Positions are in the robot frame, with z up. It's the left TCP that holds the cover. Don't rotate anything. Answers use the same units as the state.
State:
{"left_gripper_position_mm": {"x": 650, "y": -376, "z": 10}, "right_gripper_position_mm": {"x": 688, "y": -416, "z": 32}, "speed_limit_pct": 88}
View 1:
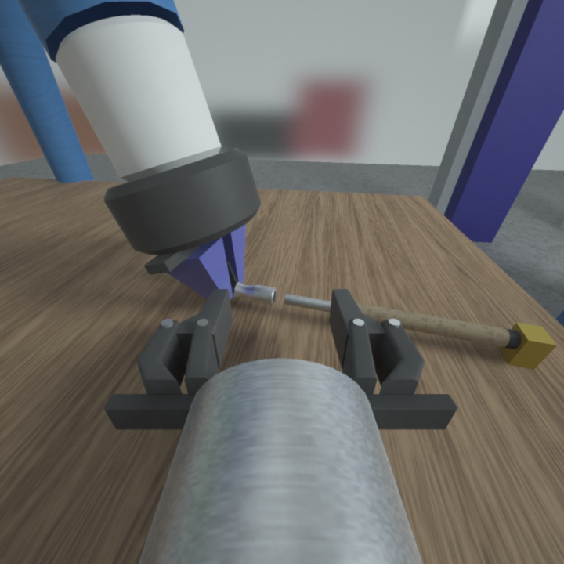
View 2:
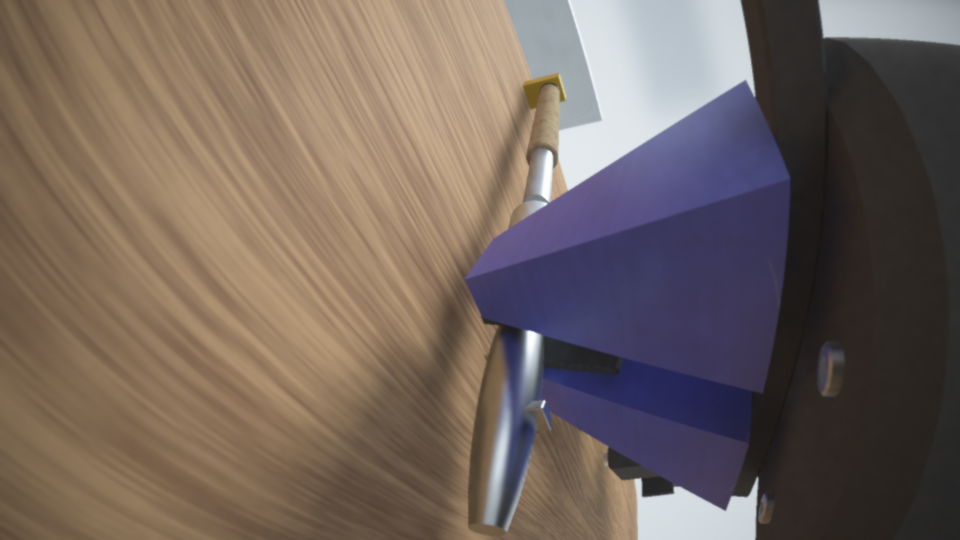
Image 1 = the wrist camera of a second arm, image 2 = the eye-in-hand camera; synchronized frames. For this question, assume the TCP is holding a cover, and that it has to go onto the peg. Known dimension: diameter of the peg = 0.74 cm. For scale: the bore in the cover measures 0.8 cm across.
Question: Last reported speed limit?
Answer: 88%
